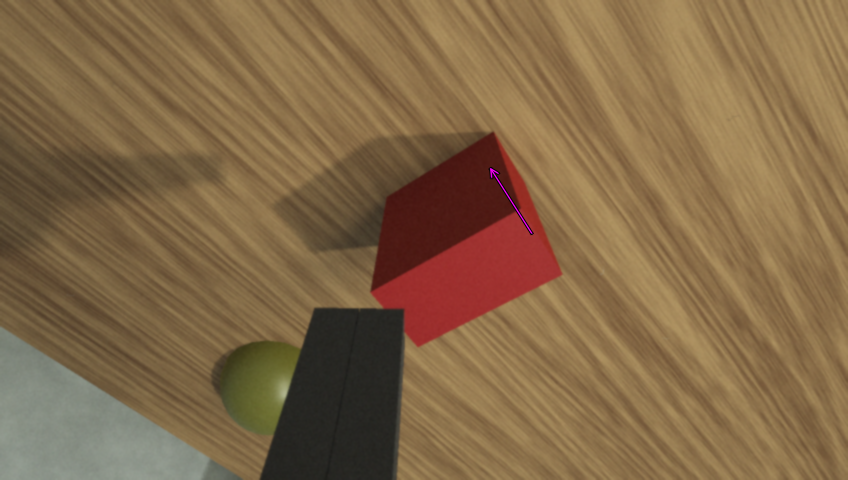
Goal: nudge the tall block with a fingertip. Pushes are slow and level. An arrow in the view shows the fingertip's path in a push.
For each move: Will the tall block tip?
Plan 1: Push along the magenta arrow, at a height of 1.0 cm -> No
